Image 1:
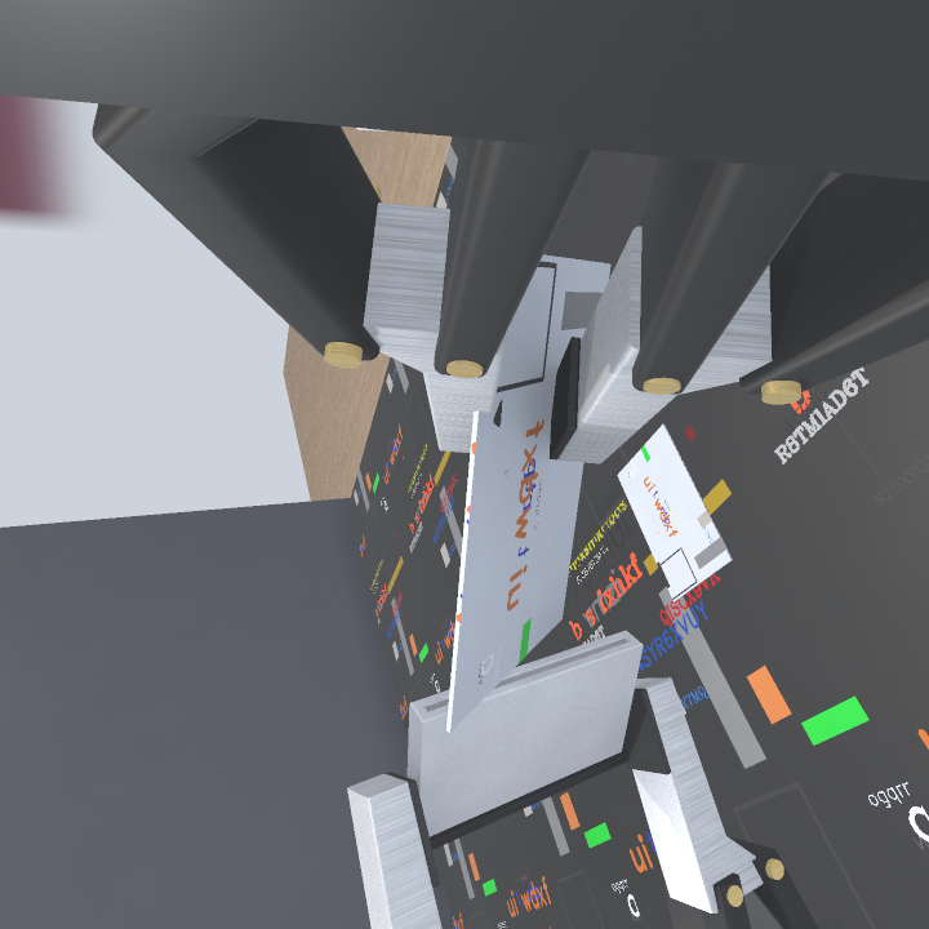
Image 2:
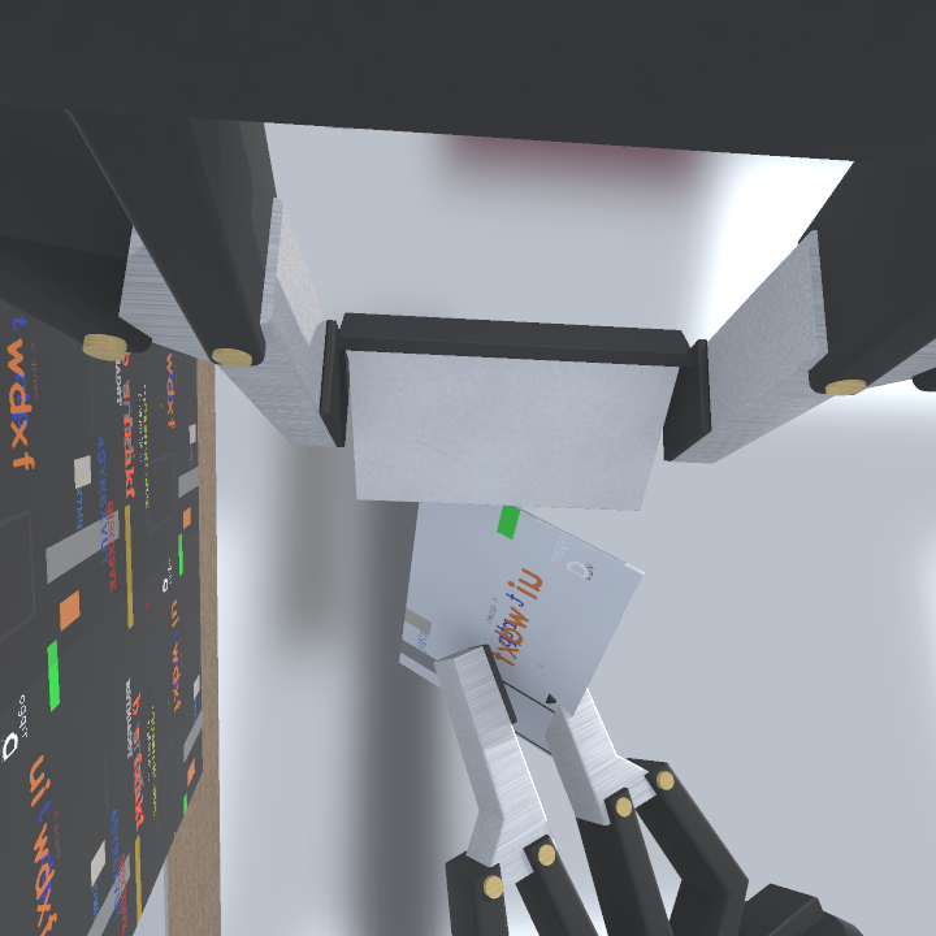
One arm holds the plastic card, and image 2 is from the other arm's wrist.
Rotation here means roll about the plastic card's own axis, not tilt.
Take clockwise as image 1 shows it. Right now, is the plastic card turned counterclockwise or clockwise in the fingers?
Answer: Clockwise
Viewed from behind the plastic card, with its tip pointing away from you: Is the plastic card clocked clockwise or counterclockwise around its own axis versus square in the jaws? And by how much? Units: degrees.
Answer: Clockwise, 30°
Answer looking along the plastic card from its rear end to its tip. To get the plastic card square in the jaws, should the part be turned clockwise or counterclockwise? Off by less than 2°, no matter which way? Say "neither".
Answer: Counterclockwise
